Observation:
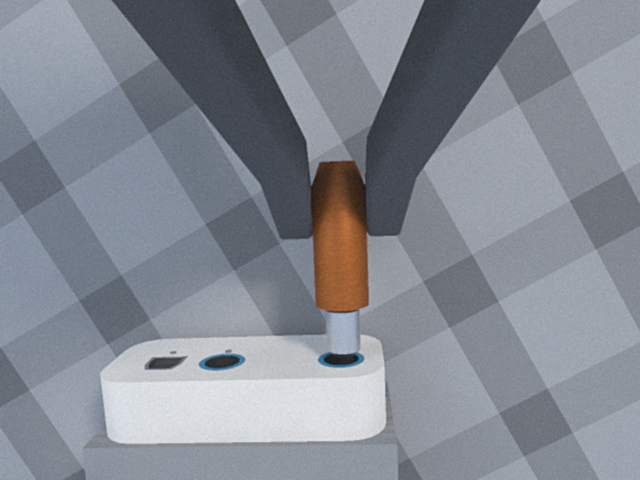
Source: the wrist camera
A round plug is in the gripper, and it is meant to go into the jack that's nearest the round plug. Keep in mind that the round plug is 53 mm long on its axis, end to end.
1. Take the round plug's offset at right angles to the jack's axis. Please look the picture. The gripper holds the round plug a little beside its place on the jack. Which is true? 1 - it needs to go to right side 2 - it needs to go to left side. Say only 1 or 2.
2
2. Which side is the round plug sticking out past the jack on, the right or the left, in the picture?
right
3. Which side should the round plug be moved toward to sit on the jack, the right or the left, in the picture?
left
